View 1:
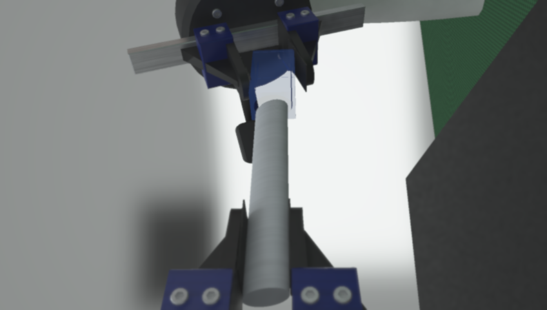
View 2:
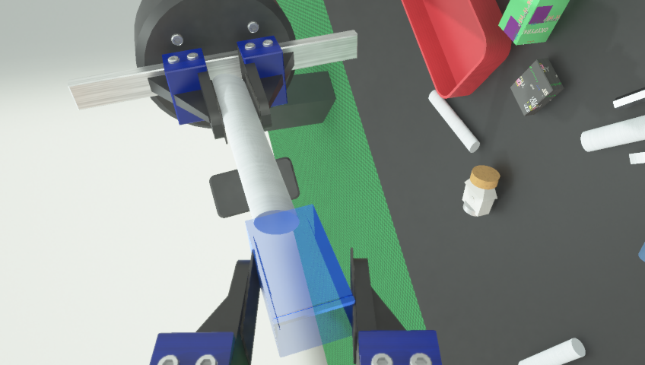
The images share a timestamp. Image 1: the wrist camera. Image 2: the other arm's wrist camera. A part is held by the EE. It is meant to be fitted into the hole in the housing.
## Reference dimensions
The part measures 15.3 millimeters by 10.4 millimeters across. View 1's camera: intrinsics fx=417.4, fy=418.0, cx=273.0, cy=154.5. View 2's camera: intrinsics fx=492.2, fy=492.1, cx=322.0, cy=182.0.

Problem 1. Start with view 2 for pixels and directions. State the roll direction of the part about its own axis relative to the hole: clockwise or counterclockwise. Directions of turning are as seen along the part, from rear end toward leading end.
Counterclockwise

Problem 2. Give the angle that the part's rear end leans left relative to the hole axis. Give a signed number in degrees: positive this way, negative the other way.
0

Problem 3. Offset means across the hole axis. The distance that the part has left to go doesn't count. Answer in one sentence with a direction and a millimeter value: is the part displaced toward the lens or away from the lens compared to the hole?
It is displaced 2 mm away from the lens.

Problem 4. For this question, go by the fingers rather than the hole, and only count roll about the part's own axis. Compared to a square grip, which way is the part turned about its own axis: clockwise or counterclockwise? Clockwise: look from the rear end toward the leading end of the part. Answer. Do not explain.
Counterclockwise

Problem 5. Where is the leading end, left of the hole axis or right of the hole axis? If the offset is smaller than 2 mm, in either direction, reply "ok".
ok

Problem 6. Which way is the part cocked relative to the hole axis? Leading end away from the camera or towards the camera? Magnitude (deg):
0°

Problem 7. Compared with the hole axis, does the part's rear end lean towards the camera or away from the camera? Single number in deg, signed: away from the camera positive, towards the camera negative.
0

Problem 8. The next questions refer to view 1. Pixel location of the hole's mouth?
(273, 106)

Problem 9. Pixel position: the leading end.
(271, 110)

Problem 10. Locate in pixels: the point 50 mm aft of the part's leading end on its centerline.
(268, 199)

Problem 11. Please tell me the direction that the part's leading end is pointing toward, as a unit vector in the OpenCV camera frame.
[0.02, -0.70, 0.71]

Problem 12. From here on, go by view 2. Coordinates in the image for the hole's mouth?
(281, 230)

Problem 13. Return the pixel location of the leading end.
(277, 222)

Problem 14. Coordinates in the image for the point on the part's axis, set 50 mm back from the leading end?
(245, 131)

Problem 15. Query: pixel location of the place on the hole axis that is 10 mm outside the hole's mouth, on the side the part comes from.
(273, 207)

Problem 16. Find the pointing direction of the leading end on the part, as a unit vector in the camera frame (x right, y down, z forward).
[0.31, 0.64, -0.71]

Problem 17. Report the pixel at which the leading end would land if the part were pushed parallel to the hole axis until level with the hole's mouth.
(281, 234)

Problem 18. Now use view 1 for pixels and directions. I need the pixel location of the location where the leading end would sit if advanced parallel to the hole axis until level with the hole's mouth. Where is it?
(272, 103)
